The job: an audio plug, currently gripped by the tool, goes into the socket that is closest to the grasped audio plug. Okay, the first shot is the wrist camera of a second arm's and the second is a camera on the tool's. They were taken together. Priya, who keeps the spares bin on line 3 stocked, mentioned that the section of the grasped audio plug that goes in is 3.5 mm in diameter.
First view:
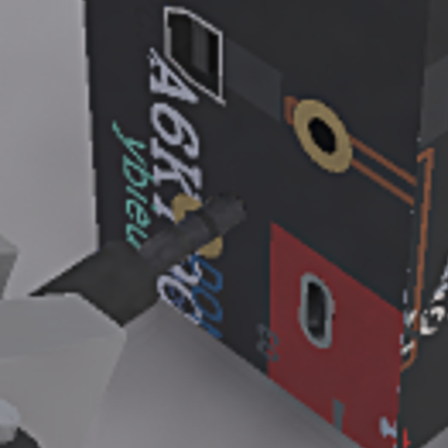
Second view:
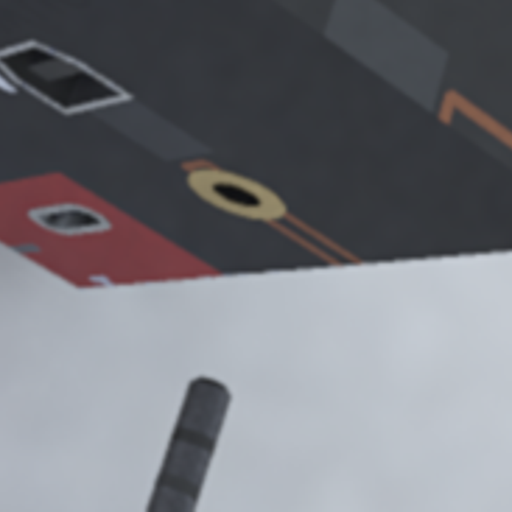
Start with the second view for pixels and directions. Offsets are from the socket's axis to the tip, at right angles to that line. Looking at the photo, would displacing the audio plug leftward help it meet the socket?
Yes
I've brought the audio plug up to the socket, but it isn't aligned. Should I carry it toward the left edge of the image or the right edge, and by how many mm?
The left edge, 3.0 mm
